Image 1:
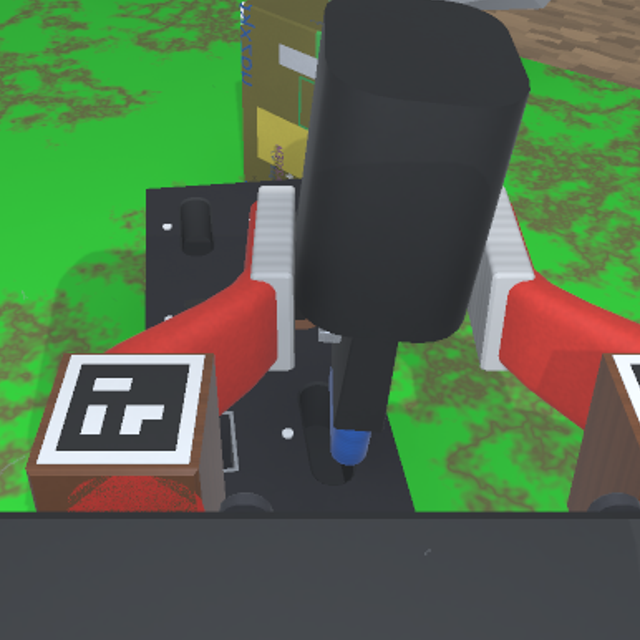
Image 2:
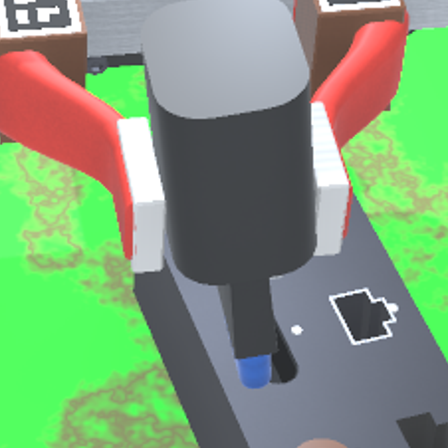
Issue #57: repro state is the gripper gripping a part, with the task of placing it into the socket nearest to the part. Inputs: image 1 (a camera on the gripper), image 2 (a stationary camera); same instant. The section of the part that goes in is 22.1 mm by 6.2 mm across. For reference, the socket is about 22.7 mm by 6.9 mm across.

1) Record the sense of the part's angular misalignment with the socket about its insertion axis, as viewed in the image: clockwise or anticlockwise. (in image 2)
clockwise

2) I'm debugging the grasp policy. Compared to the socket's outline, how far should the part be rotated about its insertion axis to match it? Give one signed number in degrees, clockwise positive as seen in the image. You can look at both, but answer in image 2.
-9°

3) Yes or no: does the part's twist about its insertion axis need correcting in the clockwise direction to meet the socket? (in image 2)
No

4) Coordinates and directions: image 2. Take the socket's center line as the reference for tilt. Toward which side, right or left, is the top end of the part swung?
left

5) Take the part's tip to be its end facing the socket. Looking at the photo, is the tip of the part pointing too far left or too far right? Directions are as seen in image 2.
It's pointing too far right.

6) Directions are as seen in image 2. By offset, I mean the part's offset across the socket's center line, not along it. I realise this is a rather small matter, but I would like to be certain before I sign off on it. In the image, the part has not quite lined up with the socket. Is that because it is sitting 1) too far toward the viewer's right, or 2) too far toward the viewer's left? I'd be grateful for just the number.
2

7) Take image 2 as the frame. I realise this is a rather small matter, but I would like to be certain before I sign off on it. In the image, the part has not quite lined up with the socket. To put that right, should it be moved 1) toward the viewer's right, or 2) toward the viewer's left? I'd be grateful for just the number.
1

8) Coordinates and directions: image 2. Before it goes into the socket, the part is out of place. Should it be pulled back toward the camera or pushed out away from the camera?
Pushed out
